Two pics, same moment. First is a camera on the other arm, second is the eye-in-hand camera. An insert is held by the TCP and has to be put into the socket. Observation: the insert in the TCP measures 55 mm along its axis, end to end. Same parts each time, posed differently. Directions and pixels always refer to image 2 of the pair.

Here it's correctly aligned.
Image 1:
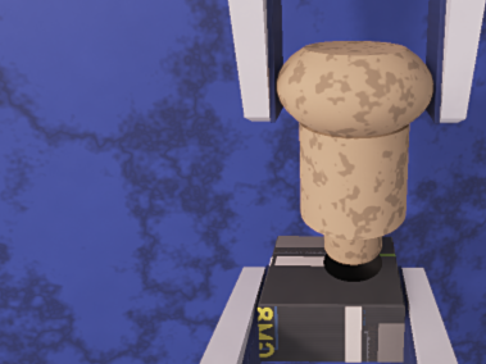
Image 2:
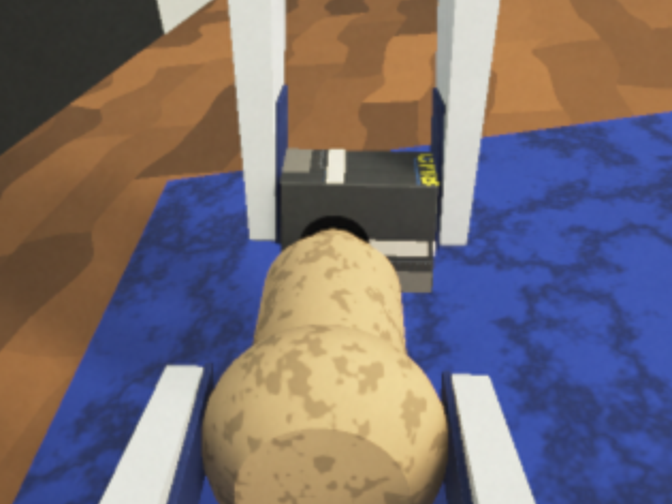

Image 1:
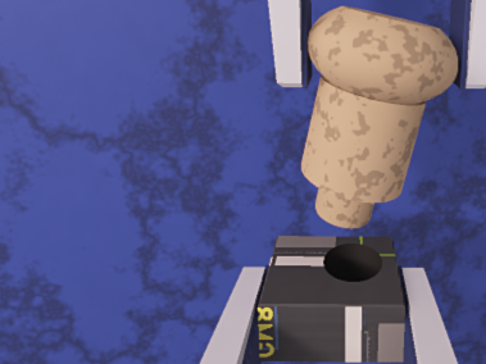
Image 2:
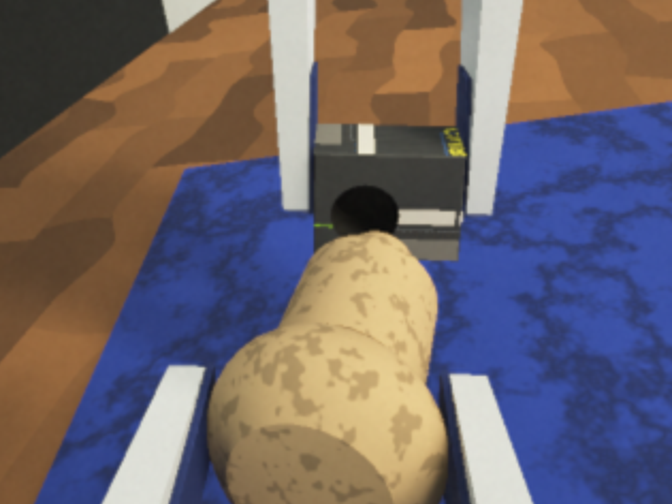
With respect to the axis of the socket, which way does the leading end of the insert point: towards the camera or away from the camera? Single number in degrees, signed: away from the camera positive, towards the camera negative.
0
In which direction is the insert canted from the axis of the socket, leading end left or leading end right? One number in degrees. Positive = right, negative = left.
13
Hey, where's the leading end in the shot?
(379, 261)
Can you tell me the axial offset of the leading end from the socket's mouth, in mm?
13.0 mm
